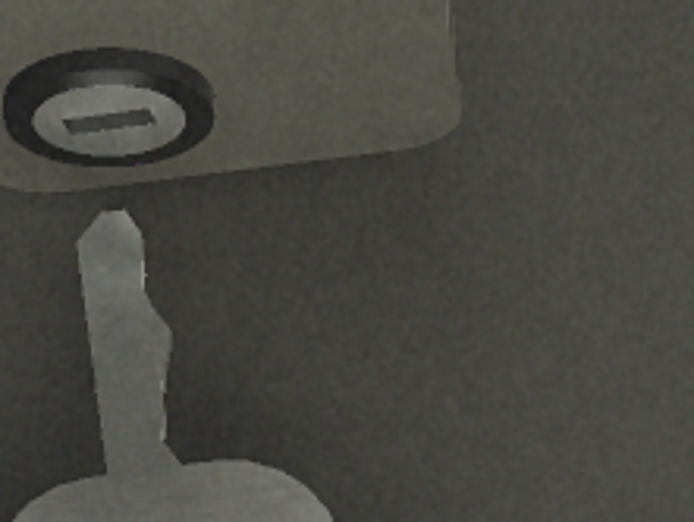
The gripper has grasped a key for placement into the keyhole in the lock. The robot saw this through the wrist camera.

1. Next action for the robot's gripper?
Tilt the key's rear end 5.9 degrees left and 16.0 degrees to the far side, pivoting on its leading end. Roll it 13.1 degrees counterclockwise, as seen from its rear end. Shift the key 9 mm to the near side. Then guide it straight in.

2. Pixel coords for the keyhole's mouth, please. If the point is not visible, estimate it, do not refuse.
x=109, y=121

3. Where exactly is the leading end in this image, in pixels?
x=113, y=220

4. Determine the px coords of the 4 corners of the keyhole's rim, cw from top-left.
x=60, y=119, x=148, y=107, x=157, y=123, x=71, y=135

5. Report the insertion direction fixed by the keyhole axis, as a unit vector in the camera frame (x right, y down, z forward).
[-0.03, -0.94, 0.33]

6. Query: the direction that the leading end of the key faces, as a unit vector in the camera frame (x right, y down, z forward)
[-0.14, -0.81, 0.57]

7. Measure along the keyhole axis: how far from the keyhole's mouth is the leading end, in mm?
5 mm

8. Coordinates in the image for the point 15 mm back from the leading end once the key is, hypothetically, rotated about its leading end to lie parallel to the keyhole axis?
x=116, y=377
